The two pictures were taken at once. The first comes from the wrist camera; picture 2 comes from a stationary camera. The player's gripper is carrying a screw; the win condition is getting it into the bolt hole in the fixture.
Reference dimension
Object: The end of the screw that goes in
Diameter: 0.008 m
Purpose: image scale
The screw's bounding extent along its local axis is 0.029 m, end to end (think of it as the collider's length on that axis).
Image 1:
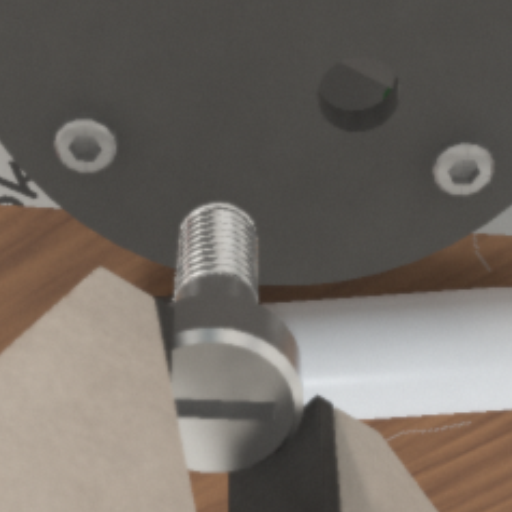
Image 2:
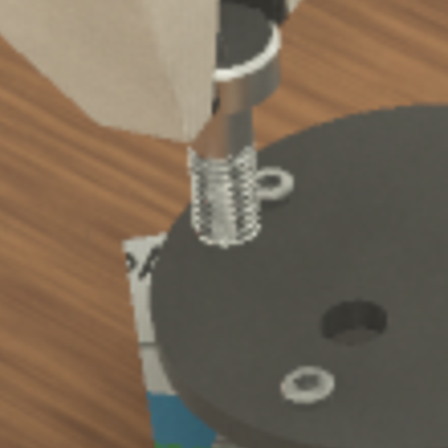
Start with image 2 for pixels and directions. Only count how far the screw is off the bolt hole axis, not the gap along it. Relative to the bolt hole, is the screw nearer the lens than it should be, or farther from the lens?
Farther
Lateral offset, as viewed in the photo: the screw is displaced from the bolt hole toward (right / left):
Left
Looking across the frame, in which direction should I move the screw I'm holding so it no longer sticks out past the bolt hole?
To the right.
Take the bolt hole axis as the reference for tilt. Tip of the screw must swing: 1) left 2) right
2
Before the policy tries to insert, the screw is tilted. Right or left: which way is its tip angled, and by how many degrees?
Left, 3 degrees
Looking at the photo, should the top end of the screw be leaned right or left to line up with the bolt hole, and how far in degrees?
Left, 3°
